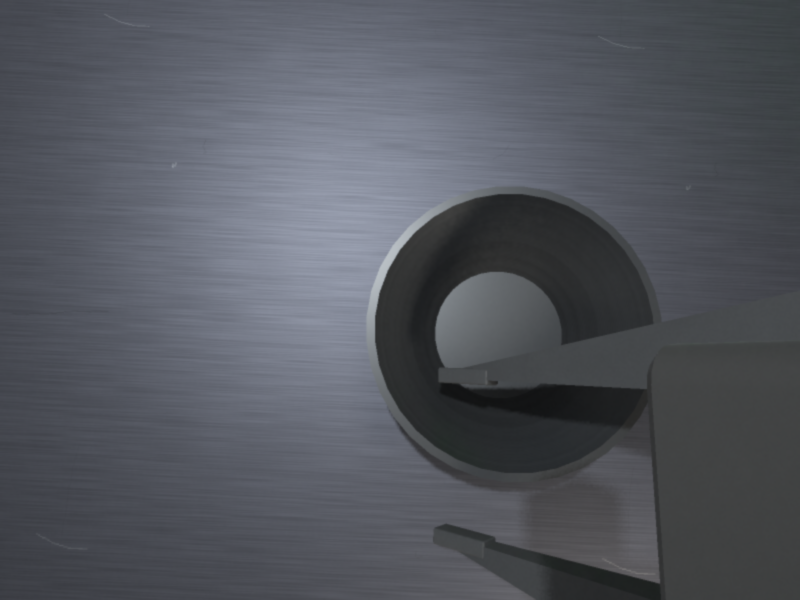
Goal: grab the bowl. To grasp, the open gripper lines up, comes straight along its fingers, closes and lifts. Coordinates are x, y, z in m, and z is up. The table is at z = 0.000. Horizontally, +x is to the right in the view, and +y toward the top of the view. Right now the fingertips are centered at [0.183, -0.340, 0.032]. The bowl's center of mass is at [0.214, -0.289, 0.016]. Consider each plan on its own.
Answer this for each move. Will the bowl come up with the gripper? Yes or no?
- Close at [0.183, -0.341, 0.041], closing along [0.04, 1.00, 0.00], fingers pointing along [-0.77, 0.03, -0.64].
No
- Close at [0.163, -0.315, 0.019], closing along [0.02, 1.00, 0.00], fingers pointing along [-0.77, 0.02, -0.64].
No
